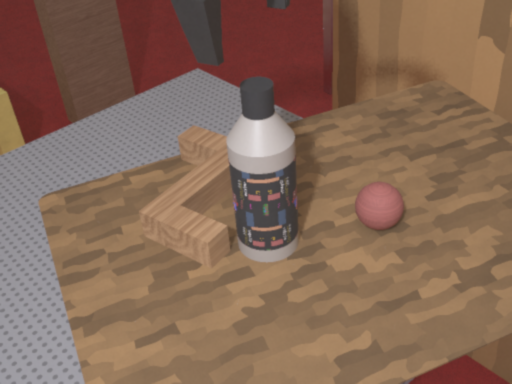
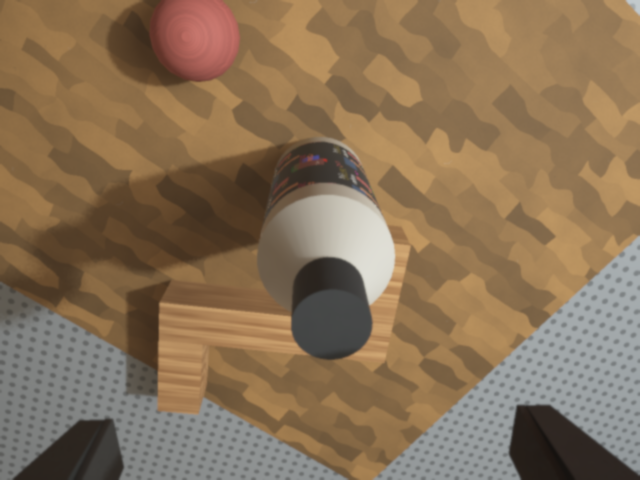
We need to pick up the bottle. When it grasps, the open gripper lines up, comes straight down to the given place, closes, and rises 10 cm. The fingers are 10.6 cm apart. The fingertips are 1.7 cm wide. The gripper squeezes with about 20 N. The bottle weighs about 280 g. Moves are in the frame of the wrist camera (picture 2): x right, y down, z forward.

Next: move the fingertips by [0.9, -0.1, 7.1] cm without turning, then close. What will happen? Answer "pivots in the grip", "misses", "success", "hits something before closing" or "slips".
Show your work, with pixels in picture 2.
Open fingertips: [212, 369] and [468, 360]
Their height above the table: 14.9 cm
Way in: clear.
Between the pads: nothing. They close 1.2 cm to the side of it.
Answer: misses

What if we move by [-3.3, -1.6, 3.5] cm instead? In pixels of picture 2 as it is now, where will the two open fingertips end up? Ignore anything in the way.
[63, 352] and [376, 343]

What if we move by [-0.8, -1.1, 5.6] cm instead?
[156, 354] and [434, 345]

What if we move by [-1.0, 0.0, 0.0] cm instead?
[80, 442] and [473, 429]

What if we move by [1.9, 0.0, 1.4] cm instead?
[202, 423] and [557, 411]

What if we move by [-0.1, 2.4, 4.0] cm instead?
[161, 465] and [464, 454]

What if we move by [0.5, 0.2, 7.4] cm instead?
[201, 375] and [455, 367]
